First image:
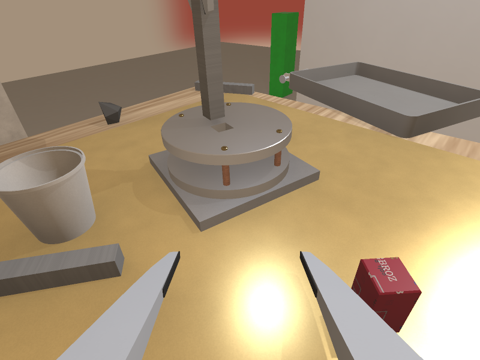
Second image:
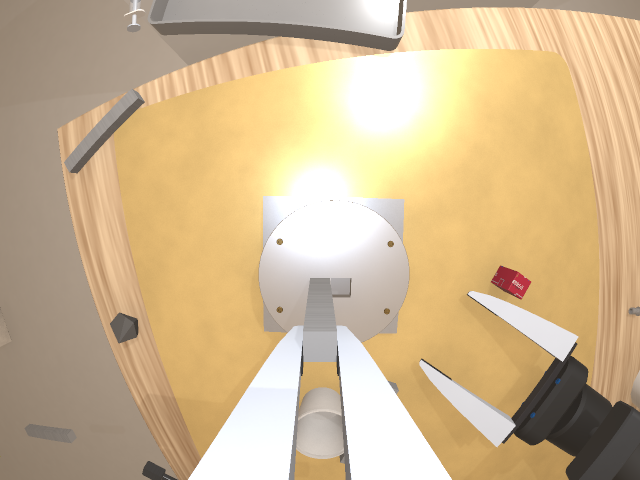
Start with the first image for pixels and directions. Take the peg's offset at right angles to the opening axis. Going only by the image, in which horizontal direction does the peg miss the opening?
Leftward

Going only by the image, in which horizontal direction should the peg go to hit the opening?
Rightward

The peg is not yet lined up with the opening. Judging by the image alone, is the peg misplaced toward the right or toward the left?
Toward the left

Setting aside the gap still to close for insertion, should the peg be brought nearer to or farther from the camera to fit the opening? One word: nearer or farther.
nearer
